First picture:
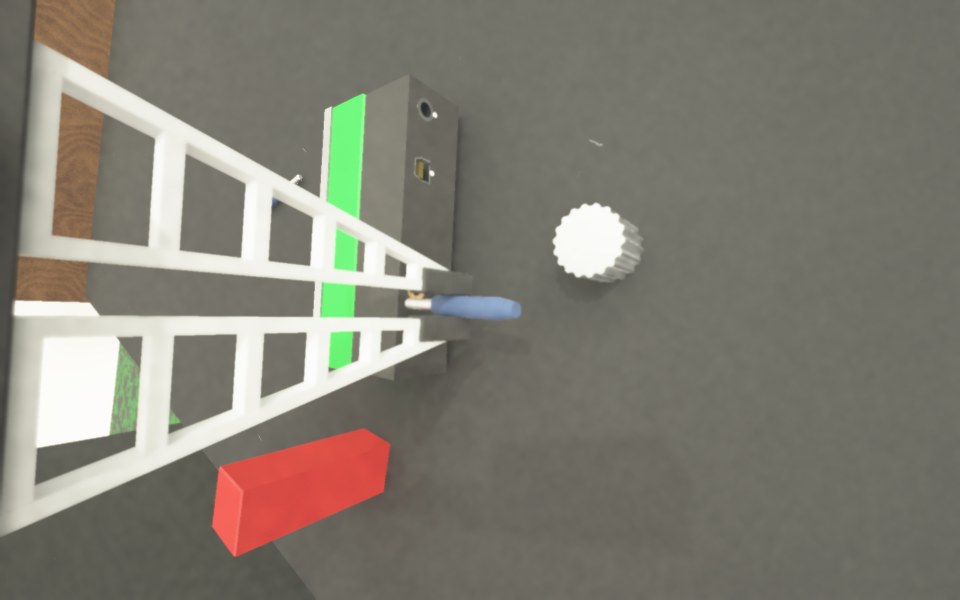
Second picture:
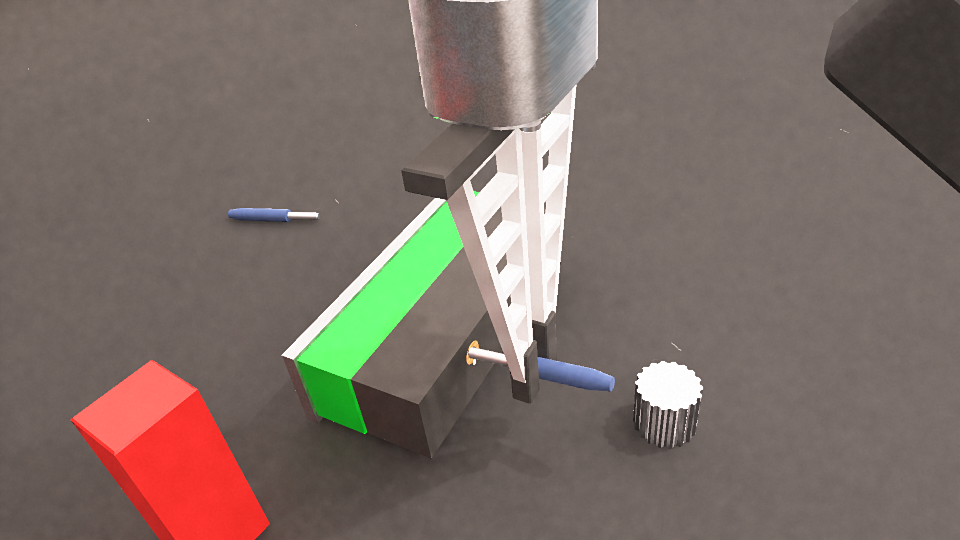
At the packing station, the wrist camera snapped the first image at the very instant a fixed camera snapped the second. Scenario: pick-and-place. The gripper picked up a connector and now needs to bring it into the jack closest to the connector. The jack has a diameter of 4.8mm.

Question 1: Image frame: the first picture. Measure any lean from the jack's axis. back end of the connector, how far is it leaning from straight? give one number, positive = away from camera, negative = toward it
-8°

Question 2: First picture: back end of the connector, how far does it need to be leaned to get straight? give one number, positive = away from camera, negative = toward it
+8°

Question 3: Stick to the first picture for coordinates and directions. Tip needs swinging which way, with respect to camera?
Toward the camera.

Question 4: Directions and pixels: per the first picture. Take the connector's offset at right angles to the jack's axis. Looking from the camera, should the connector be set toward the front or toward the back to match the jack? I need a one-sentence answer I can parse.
It should be set toward the back.

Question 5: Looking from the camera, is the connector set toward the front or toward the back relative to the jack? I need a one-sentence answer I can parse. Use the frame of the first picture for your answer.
It is set toward the front.

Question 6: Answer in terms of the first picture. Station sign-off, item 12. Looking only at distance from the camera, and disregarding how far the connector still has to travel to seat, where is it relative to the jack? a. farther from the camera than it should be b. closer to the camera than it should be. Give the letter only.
b

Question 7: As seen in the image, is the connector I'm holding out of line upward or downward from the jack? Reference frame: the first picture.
downward
